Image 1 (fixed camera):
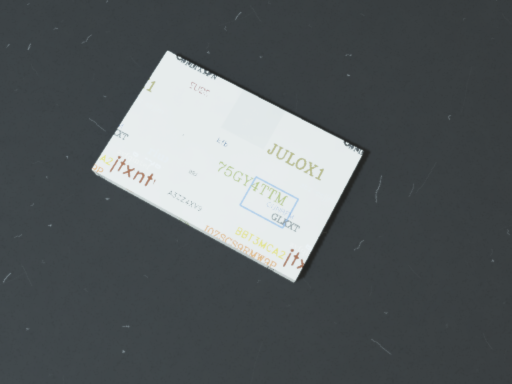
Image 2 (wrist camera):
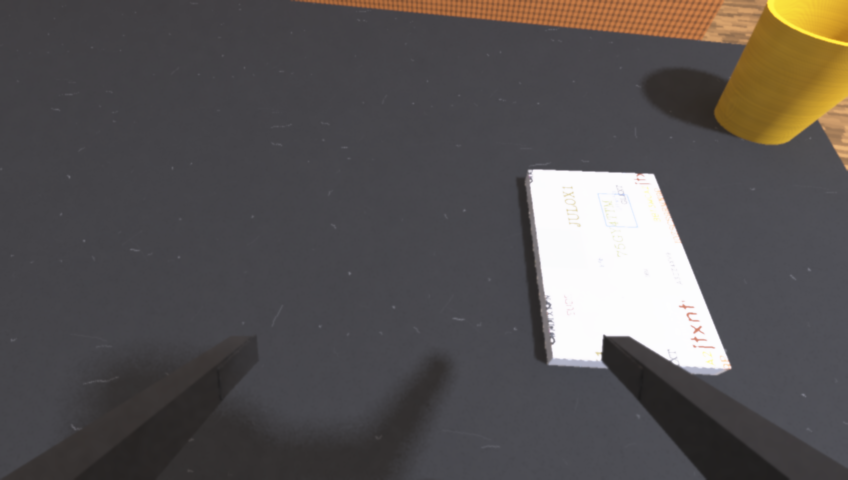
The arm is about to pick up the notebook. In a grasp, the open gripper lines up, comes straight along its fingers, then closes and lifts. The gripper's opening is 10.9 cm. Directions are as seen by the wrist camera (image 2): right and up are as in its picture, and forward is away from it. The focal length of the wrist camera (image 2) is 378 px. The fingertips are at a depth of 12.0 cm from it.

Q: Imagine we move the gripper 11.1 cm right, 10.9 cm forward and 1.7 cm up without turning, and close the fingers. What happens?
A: It's held firmly, and lifts cleanly.

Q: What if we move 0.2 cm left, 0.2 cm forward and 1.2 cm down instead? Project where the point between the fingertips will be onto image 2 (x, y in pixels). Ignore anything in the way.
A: [423, 382]

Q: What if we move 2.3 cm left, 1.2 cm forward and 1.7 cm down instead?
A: [361, 386]
